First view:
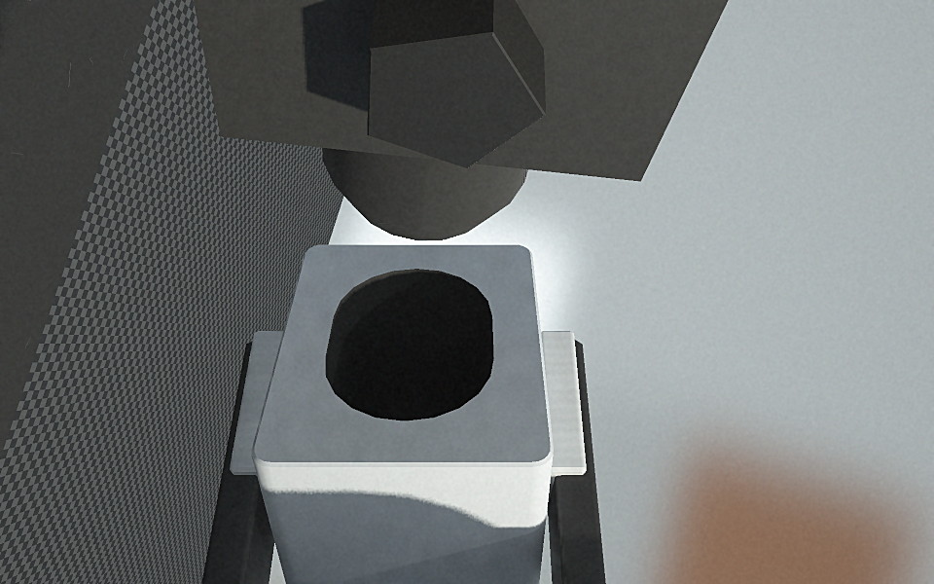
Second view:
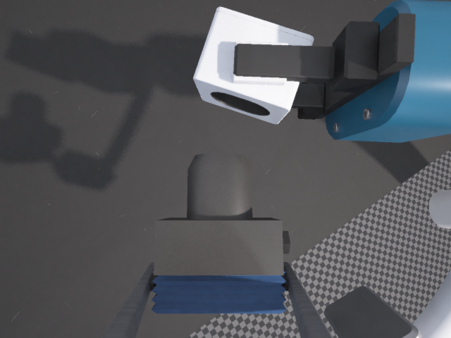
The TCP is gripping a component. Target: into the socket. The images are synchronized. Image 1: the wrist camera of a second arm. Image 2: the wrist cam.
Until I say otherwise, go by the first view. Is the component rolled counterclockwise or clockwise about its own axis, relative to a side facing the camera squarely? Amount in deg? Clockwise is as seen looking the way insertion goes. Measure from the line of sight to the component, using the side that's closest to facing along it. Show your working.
Across its tip, its midline runs from (348, 148) to (498, 165)
Square to the camera, that would run from (348, 147) to (498, 166)
So it's rolled about 2° counterclockwise
Answer: 2° counterclockwise
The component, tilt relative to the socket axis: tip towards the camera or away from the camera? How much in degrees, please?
19° away
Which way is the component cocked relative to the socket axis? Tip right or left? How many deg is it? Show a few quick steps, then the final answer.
Tip at (424, 157)
10 mm back along its center line: (431, 94)
If it were straight, that would be at (421, 76)
The difference has a component of 9.2 px right
At about 9.3 px/mm, that's 9.2 / 9.3 = 1.0 mm
Its tail end leans asin(1.0 / 10) = 6° that way, so its tip points left
Answer: 6° left
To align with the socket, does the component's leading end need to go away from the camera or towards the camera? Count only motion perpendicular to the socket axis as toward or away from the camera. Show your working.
The first view: tip at (424, 157), socket at (411, 336)
The second view: tip at (219, 156), socket at (240, 104)
Let g be the gap along the axis, d the offset away from the first view's camera, and s the offset to the right in the first view
s ≈ 2.8 mm
In the first view it looks 20.8 mm out along the axis: 0.74 g + 0.67 d - 0.01 s = 20.8
In the second view it looks -1.1 mm across the axis (right is positive): -0.99 d - 0.14 s = -1.1
Solving: g = 27.5 mm, d = 0.7 mm
Answer: Towards
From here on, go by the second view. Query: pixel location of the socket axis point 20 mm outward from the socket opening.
(226, 143)
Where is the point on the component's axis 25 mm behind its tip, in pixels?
(219, 209)
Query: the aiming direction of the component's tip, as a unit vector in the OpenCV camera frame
[0.00, -0.99, 0.14]
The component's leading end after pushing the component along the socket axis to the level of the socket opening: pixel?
(238, 102)
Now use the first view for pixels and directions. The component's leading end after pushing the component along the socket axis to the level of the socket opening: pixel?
(431, 331)
